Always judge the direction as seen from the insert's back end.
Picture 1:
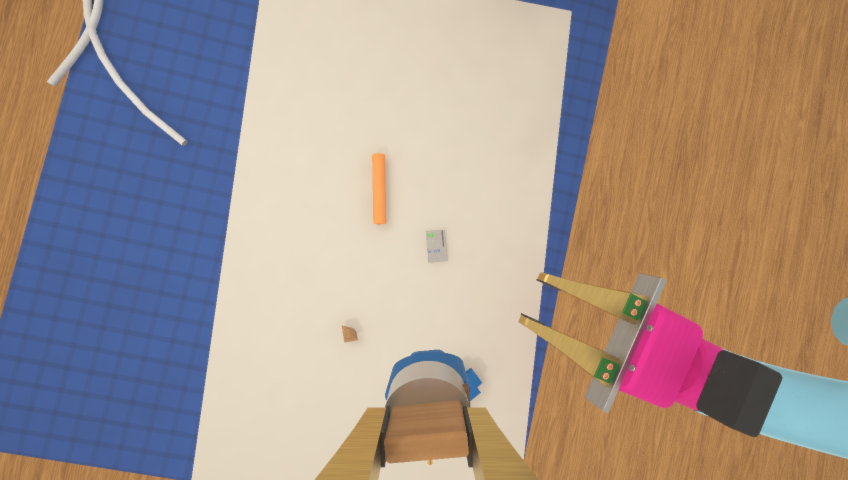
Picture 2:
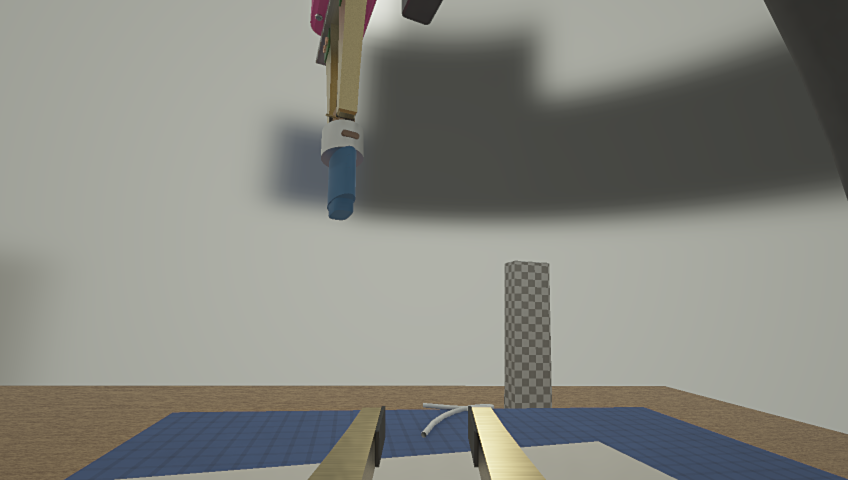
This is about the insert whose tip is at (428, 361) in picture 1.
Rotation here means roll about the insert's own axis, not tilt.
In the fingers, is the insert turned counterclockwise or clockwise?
Counterclockwise
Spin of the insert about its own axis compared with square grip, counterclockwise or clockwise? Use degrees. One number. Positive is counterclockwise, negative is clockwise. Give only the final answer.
+5.6
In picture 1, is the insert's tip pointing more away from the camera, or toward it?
Away
